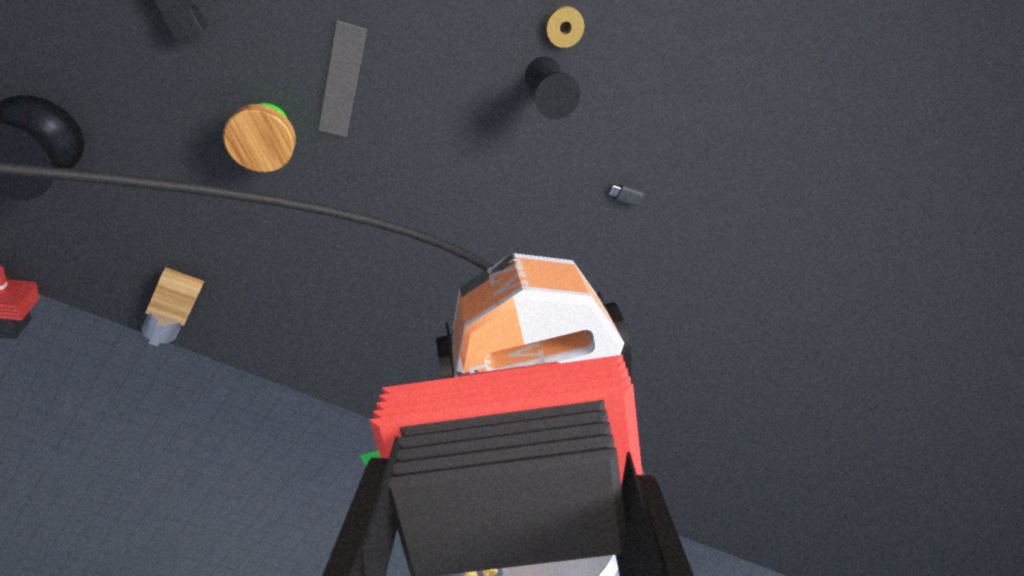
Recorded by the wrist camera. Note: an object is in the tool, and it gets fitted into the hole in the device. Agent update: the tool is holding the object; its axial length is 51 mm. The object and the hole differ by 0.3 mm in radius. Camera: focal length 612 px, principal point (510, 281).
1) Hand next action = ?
Tilt the object's back end 6° to the right and 9° further from the camera, pivoting on its tip. Roll it 3° anticlockwise, as seen from its back end. Move the object 9.6 mm to the right. Then push it straight in.

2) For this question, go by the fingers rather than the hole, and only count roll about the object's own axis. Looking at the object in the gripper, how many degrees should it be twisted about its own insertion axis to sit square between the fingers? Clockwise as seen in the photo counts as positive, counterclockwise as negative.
13°

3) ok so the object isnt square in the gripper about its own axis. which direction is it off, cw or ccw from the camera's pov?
ccw

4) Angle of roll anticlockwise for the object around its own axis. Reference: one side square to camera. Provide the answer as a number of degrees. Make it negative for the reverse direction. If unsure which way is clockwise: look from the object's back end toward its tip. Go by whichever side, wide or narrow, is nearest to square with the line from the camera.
10

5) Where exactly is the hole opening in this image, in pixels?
(540, 353)

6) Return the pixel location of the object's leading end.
(510, 380)

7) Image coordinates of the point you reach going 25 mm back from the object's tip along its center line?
(509, 437)

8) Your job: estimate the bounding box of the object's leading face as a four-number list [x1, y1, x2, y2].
[456, 362, 564, 398]

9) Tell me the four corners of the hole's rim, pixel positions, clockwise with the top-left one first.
(483, 354), (592, 327), (596, 352), (489, 378)

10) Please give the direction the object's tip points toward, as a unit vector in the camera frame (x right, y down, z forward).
[0.01, -0.35, 0.94]

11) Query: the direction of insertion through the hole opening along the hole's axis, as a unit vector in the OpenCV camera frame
[-0.13, -0.47, 0.87]

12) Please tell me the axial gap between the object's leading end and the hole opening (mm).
8.5 mm

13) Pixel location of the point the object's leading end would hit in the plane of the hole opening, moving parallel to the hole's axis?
(506, 361)
